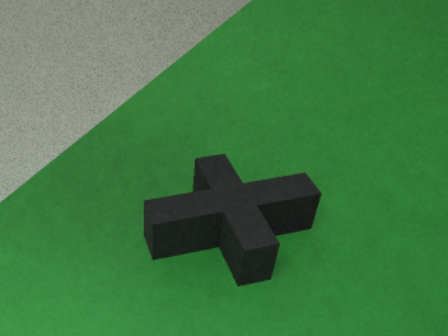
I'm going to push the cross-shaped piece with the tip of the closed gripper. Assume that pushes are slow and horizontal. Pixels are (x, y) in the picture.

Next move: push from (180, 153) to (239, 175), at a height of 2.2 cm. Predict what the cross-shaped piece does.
It slides, and turns clockwise by about 25° (seen from above).
